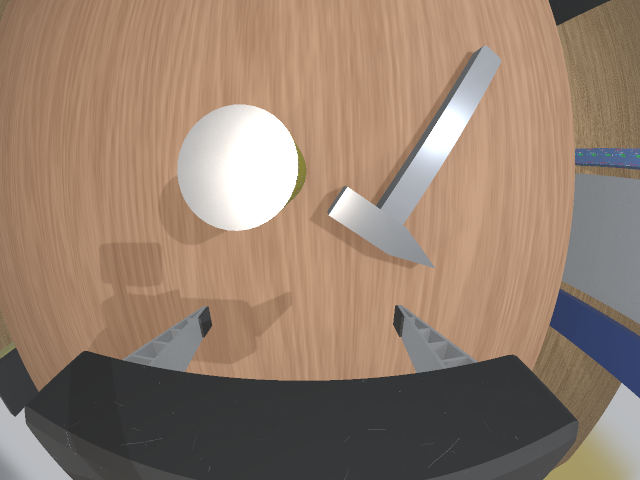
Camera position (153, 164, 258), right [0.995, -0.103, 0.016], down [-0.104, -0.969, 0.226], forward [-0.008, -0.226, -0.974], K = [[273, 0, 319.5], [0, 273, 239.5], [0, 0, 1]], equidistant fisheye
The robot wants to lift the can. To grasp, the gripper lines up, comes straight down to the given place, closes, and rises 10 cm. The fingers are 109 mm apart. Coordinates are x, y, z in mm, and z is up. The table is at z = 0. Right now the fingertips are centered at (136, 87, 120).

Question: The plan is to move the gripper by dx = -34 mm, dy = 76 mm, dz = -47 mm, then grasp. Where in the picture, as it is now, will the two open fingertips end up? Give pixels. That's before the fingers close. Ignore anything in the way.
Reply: (173, 192) and (322, 185)

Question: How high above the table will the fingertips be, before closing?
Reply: 74 mm

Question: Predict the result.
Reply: It's held firmly, and lifts cleanly.
